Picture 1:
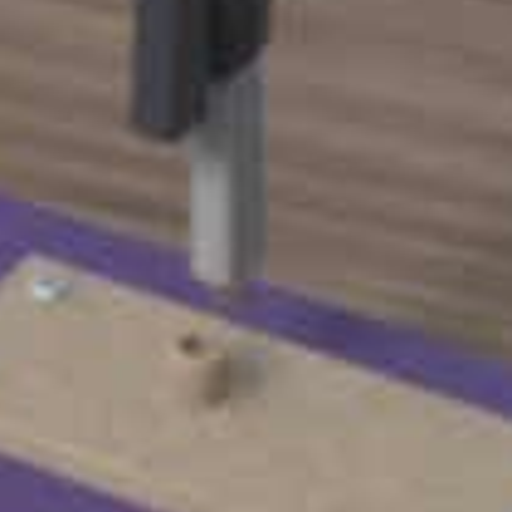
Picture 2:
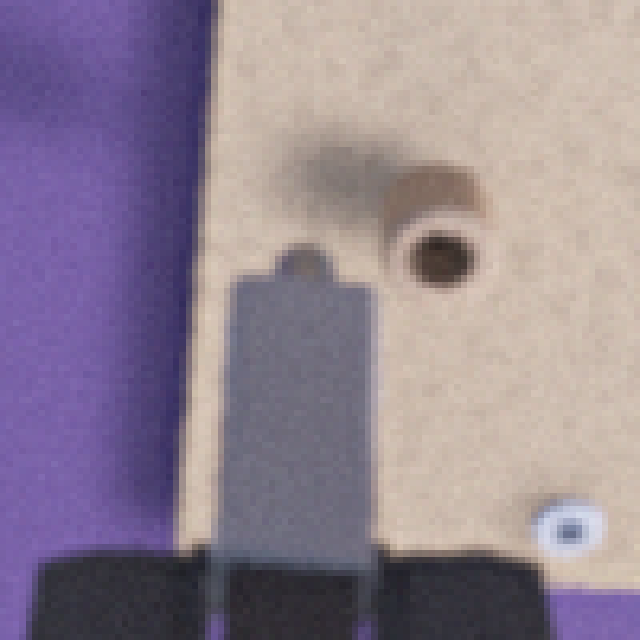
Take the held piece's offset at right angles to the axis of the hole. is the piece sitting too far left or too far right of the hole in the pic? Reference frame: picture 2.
too far left

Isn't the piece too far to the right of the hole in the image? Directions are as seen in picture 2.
No

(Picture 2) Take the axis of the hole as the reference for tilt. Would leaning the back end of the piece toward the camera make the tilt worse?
No
